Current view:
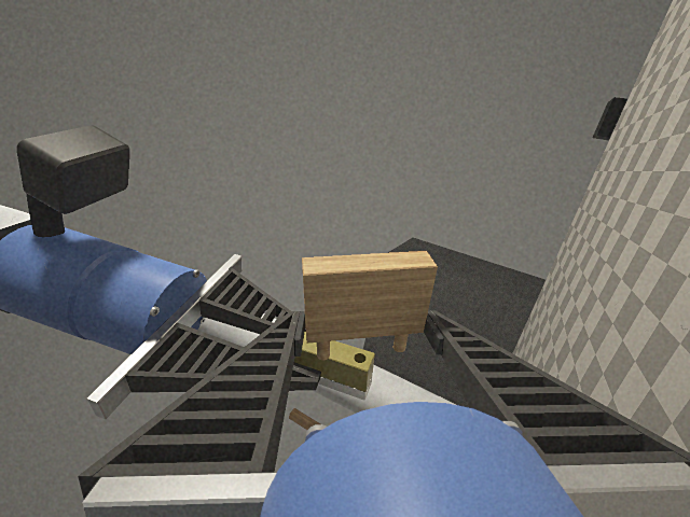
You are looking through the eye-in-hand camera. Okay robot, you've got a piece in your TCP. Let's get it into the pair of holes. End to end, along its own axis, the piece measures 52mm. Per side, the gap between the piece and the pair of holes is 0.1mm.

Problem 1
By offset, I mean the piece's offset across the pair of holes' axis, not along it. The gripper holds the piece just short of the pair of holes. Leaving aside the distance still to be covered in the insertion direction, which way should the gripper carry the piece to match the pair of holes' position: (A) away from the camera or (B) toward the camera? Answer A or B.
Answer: A
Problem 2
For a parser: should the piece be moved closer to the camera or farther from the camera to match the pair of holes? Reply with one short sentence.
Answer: It should be moved farther from the camera.
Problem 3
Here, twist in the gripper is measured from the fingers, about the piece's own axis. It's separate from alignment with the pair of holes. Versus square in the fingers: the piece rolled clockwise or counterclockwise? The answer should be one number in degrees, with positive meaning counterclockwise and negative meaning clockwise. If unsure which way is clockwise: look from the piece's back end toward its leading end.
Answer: 6
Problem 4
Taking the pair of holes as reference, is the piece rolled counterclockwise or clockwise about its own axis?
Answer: counterclockwise
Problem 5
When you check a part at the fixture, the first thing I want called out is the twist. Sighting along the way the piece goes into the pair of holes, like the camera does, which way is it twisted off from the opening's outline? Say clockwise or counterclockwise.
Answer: counterclockwise
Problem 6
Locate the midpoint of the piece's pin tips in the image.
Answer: (361, 352)
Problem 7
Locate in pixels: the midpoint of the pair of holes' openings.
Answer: (326, 347)
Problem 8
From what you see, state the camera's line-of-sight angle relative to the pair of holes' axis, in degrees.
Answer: 42
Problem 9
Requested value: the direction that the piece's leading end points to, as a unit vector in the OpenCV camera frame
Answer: [-0.03, 0.84, 0.54]
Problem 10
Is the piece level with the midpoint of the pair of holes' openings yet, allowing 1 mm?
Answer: no
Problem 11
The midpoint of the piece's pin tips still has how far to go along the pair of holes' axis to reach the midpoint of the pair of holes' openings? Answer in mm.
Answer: 10.6 mm
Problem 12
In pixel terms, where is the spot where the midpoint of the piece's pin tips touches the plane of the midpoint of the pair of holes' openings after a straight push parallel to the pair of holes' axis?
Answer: (360, 366)
